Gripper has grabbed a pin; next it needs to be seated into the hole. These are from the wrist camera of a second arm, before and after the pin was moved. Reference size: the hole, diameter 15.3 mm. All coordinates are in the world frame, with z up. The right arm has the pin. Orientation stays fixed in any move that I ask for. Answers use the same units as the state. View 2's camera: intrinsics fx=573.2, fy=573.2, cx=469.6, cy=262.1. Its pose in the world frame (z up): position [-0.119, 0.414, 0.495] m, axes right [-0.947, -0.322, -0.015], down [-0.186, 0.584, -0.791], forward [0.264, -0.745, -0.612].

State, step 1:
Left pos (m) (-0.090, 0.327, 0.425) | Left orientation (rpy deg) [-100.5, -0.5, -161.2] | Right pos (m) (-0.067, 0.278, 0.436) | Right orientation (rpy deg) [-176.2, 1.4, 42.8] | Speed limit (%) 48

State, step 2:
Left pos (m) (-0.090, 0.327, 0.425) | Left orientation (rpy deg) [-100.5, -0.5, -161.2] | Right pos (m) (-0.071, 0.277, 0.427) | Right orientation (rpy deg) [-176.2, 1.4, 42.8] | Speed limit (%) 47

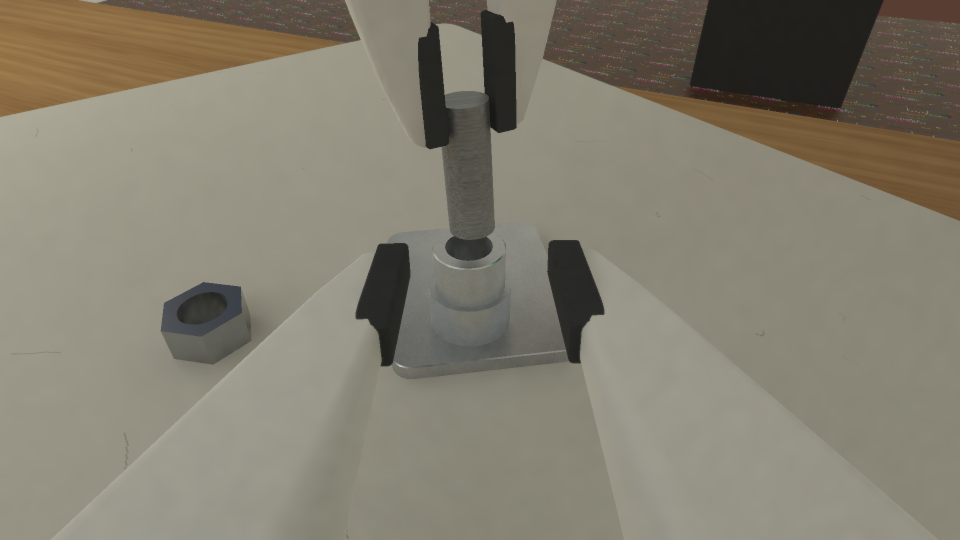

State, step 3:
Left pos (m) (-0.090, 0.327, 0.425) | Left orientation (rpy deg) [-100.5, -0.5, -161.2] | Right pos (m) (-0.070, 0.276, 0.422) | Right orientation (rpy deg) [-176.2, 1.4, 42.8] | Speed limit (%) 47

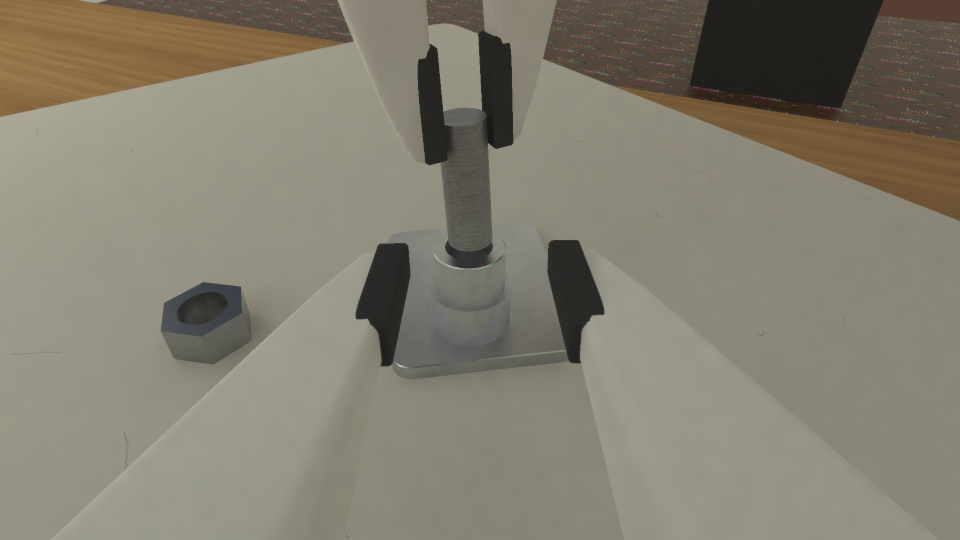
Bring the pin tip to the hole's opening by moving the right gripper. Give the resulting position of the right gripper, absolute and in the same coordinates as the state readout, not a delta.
(-0.069, 0.275, 0.418)
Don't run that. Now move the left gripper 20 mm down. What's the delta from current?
(0.000, 0.000, -0.020)
